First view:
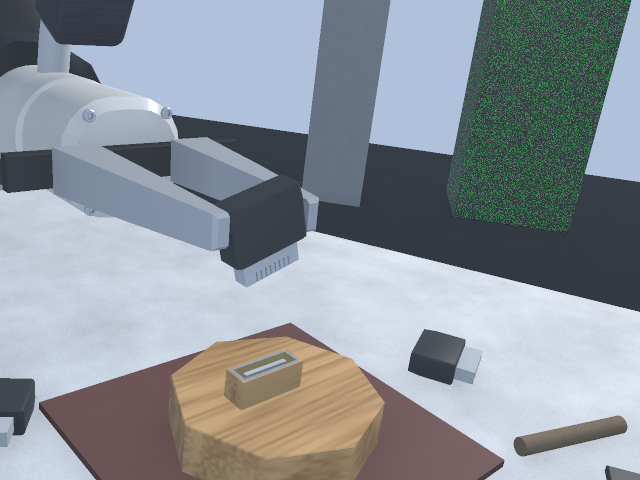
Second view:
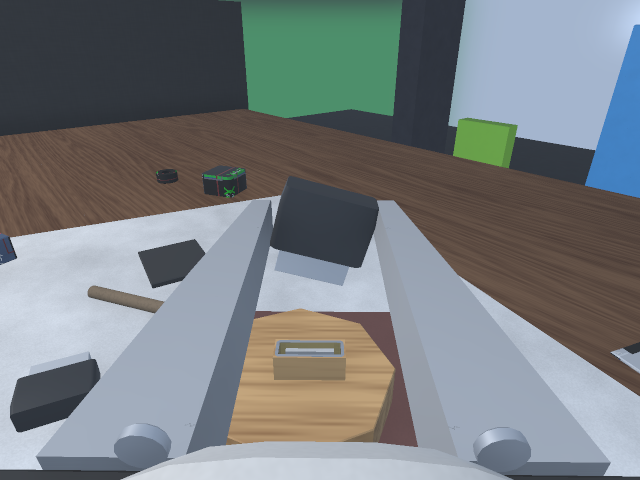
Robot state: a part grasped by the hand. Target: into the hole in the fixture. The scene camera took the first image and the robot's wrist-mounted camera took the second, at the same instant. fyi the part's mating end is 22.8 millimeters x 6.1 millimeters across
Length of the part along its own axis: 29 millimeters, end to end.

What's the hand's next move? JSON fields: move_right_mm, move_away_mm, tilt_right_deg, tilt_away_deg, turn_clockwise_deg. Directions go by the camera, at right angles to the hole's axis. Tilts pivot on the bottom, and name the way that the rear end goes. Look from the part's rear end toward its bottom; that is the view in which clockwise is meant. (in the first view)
{"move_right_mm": 2.7, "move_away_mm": -2.8, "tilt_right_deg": 11, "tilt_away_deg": 10, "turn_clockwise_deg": 0}
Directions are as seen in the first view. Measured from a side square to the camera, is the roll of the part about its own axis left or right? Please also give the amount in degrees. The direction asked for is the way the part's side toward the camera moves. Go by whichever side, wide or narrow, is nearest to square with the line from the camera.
34.9° right
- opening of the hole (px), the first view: [265, 364]
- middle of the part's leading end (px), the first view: [267, 270]
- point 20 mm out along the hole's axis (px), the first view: [271, 314]
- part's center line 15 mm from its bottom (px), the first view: [262, 232]
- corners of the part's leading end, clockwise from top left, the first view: [235, 281], [287, 253], [299, 259], [246, 288]
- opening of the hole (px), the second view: [309, 348]
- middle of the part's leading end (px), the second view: [308, 273]
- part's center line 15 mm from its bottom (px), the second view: [320, 234]
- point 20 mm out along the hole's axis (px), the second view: [309, 304]
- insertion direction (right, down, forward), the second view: [0.00, 0.90, 0.44]
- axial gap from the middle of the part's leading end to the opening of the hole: 35.1 mm
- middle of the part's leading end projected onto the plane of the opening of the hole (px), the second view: [309, 355]
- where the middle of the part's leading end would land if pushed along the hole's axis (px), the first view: [258, 359]
